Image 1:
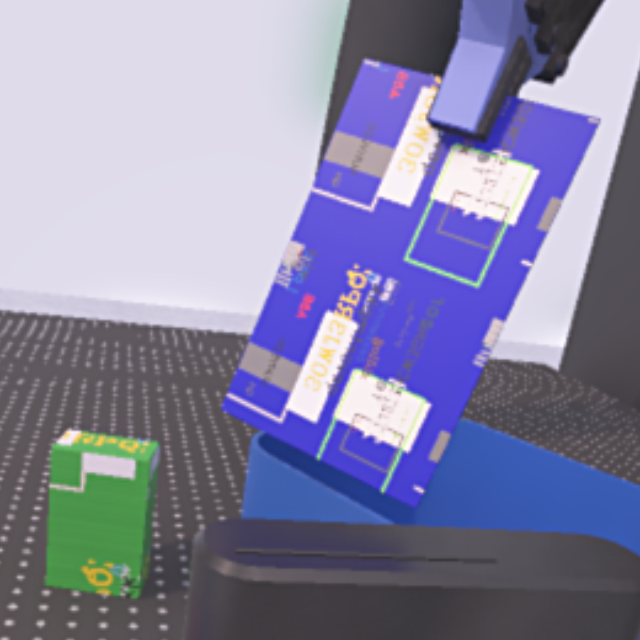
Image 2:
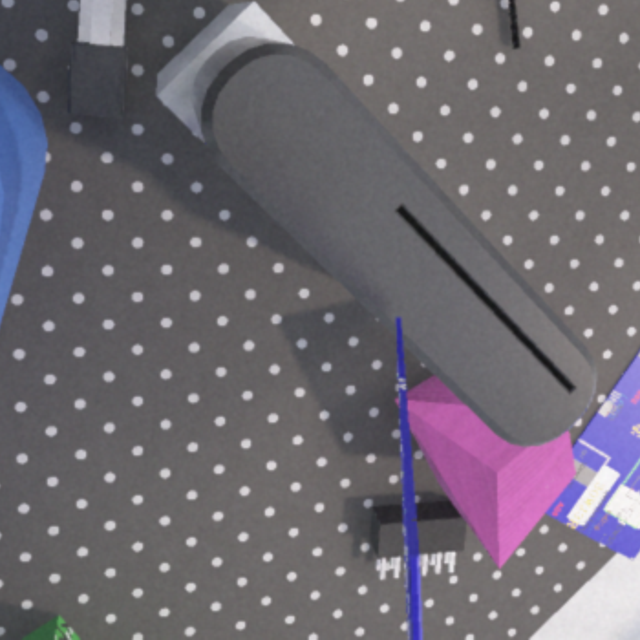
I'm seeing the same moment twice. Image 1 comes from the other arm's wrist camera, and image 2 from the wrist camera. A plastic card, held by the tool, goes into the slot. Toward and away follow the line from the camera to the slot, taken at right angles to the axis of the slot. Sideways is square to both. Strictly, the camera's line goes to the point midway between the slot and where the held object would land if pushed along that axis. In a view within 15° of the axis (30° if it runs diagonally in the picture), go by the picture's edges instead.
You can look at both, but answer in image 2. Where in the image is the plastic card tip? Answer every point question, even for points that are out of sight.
(403, 462)

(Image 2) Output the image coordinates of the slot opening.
(490, 304)

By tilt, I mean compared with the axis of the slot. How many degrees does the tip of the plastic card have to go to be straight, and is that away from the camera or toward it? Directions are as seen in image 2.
15.9°, toward the camera

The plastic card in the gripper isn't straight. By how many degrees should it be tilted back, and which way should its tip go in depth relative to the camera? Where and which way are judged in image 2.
15.9°, tip toward the camera

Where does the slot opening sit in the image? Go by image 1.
(370, 556)

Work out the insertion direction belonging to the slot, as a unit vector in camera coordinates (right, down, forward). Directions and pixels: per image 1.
[-0.13, 0.93, 0.35]

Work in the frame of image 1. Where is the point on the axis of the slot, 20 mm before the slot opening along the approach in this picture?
(389, 463)

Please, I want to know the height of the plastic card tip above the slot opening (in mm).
8.8 mm

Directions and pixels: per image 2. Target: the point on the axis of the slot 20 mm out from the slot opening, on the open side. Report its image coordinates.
(535, 343)

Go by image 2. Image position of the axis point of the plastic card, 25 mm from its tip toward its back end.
(406, 525)

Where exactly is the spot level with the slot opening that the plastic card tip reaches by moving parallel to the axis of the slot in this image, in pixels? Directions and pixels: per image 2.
(390, 438)

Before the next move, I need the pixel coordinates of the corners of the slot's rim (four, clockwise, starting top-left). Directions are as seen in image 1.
(241, 549), (489, 558), (492, 562), (242, 552)

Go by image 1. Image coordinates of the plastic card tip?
(313, 456)

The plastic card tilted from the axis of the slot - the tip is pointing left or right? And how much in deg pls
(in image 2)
Right, 7.0°

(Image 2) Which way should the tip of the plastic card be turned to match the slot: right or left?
Left

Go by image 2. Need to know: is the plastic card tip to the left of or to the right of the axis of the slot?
Left

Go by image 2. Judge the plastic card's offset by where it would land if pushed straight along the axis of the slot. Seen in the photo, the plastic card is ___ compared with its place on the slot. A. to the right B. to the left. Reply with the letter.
B

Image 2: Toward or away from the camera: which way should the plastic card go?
Toward the camera

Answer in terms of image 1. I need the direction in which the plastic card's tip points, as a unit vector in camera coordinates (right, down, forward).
[-0.39, 0.90, 0.19]

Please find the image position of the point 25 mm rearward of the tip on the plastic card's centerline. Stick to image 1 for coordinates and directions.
(357, 356)

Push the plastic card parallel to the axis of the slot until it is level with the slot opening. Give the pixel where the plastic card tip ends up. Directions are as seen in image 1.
(307, 491)

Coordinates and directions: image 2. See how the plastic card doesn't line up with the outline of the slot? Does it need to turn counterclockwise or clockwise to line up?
counterclockwise

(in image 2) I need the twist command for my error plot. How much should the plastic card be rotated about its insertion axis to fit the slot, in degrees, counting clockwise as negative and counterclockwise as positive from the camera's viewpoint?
41.5°

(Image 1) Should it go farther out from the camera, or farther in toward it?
Farther in toward the camera, 28.4 mm.
